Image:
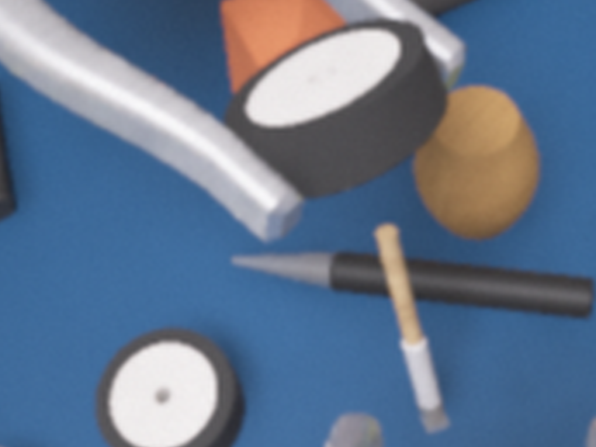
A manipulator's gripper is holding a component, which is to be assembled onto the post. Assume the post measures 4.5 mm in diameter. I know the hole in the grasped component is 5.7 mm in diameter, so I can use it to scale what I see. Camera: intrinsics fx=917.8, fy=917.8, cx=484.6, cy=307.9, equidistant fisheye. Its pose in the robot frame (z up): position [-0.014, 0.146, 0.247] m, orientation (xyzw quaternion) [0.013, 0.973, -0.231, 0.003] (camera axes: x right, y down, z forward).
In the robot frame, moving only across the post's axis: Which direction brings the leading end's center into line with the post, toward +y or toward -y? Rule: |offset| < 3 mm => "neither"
neither

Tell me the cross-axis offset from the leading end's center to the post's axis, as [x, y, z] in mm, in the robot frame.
[-2.5, 0.8, 0.4]

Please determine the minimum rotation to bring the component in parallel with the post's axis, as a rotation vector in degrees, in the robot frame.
[-7, -12, -2]

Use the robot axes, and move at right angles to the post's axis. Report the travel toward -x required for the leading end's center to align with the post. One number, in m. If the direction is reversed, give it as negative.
0.0025

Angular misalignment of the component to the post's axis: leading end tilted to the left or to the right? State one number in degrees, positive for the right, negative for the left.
10

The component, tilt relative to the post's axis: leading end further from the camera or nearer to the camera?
nearer

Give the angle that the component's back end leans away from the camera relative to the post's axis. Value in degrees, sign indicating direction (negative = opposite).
10
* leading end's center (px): [350, 133]
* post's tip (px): [386, 232]
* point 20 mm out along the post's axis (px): [369, 165]
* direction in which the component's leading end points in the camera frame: [0.31, 0.69, 0.65]
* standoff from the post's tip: 0.0284 m
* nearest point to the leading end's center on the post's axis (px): [362, 135]
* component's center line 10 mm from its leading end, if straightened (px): [340, 94]
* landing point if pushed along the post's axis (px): [375, 230]
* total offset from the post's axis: 0.0026 m
